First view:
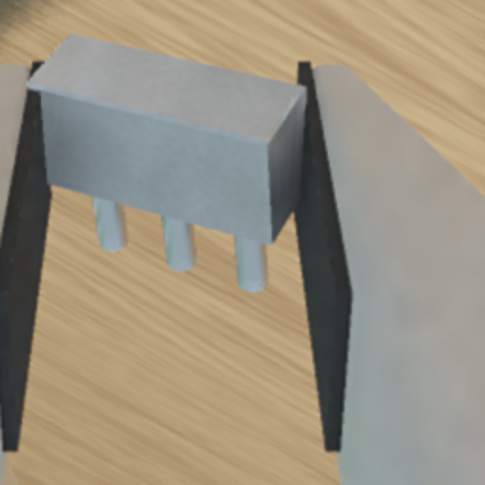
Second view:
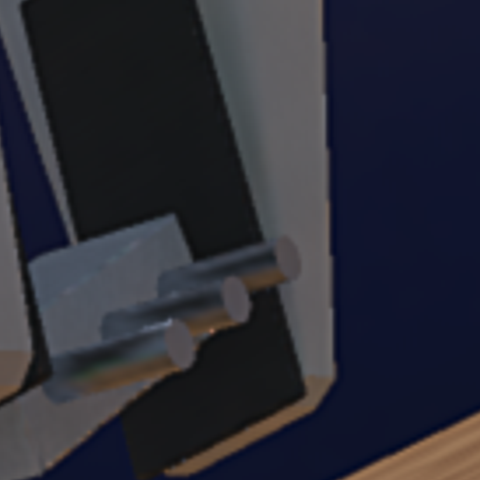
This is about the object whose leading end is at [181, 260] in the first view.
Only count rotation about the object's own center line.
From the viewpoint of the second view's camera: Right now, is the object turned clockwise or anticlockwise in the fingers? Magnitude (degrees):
Anticlockwise, 26.3 degrees

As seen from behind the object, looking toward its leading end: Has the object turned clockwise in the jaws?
Yes

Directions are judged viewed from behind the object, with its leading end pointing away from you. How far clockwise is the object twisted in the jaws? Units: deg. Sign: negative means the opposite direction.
26.3
